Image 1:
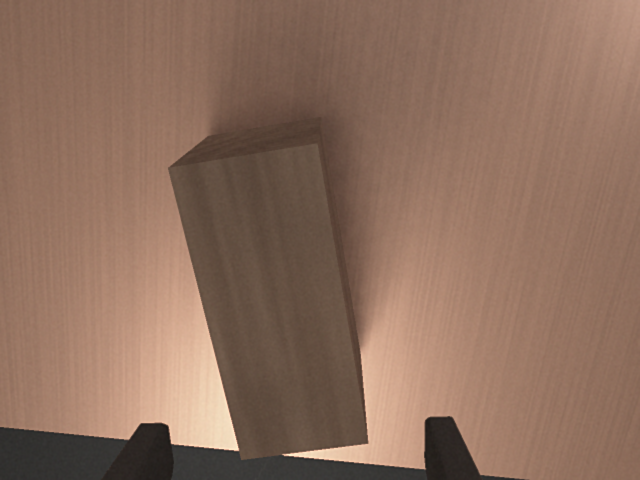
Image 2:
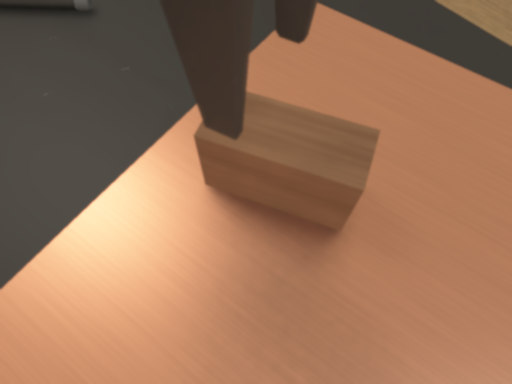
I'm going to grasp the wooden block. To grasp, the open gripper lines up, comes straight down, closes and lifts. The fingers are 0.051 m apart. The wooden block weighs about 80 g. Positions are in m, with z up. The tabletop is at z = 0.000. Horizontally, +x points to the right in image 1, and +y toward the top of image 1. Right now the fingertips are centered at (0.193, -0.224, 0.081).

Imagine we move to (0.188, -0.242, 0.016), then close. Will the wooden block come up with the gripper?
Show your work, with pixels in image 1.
Open fingertips: (212, 359) and (374, 354)
Their height above the table: 0.016 m
Way in: clear.
The fingers overlap it by 0.032 m from their tips.
Width at the pads: 0.035 m
Once gripped, the pads press on it about 5° from head-on.
Weight: about 80 g
Center of mass: (283, 280), 0.030 m horizontally from the middle of where it's gripped
The pads can hold that.
Answer: Yes

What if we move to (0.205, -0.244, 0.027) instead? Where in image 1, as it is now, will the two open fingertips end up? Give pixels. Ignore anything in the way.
(262, 384) and (435, 380)

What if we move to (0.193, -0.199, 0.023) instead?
(217, 238) and (399, 232)

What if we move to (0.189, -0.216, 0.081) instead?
(148, 410) and (406, 404)

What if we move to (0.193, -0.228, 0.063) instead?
(192, 411) and (412, 406)

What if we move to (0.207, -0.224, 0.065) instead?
(247, 401) and (474, 395)
